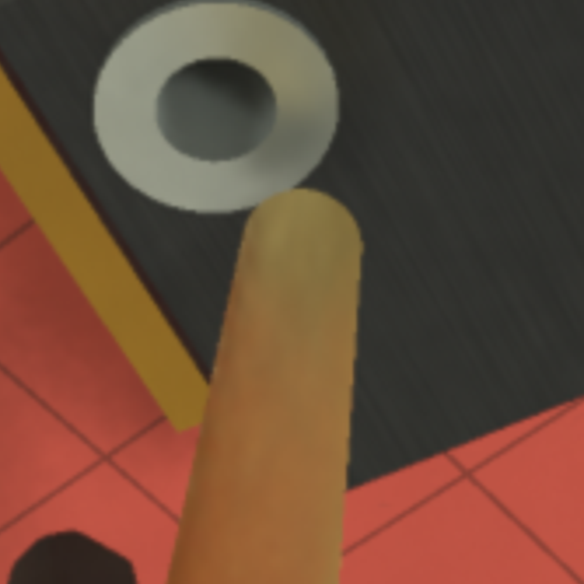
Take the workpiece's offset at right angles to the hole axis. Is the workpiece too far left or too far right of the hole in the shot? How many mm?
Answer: Right, 6.5 mm
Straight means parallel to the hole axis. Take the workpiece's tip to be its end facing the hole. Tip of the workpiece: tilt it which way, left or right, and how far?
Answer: 7° to the left
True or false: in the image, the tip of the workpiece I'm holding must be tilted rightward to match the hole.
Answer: False
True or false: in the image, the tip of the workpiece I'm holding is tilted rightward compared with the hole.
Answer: True
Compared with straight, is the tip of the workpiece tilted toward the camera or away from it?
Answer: The tip is tilted 13° away from the camera.
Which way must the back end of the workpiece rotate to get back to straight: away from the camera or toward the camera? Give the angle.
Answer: Away from the camera, 13°
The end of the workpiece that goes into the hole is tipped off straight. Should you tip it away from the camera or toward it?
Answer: toward
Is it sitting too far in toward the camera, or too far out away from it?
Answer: Too far out away from it
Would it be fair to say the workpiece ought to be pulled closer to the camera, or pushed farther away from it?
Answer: pulled
